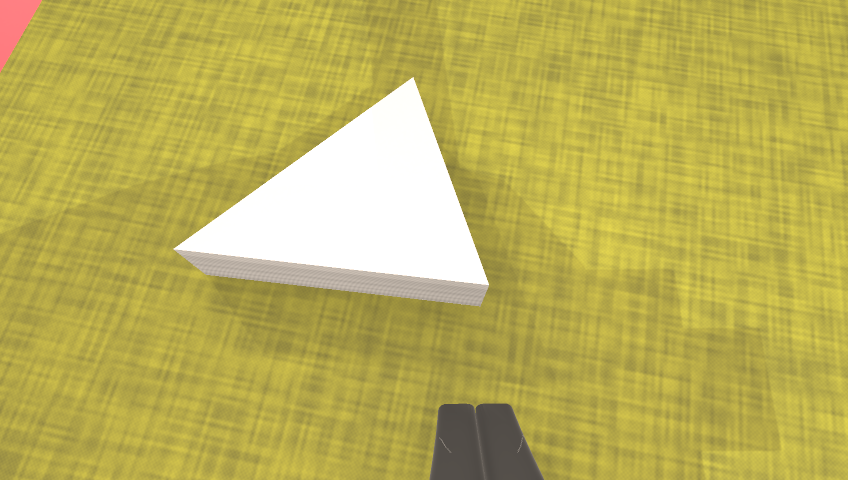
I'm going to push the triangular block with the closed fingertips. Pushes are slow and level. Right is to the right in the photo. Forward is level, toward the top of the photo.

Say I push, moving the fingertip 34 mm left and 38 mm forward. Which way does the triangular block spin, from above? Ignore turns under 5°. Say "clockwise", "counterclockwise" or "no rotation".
clockwise

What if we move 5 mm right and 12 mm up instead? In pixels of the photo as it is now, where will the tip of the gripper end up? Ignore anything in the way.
(511, 407)

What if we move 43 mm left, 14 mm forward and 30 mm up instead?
(200, 304)

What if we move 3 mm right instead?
(491, 411)

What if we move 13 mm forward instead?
(472, 342)

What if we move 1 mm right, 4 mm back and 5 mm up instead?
(482, 434)

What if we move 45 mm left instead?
(240, 411)
